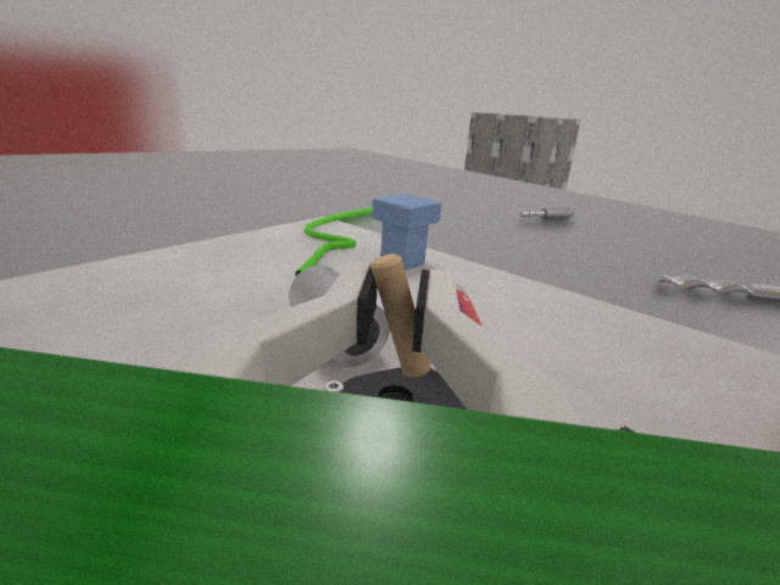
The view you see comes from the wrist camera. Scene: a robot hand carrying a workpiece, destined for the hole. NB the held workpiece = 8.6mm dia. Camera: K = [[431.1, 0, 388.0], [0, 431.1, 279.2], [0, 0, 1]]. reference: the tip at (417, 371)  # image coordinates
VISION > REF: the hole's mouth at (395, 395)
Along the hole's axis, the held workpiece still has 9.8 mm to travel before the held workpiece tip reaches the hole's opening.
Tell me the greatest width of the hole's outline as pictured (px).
35 px

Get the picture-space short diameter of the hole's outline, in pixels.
22 px

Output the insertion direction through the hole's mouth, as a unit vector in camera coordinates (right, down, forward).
[-0.06, 0.92, 0.38]

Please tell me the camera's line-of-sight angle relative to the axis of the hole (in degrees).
53°

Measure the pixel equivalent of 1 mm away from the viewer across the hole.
2.0

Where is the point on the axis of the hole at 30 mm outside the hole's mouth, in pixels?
(402, 308)

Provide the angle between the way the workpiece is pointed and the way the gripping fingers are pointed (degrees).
96°

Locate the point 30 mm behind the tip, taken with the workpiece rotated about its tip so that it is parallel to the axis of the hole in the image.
(426, 278)

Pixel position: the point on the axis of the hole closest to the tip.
(397, 369)

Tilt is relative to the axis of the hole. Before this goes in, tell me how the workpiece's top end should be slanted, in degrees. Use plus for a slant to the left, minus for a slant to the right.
-19°

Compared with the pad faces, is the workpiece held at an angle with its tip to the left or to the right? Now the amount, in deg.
right, 19°
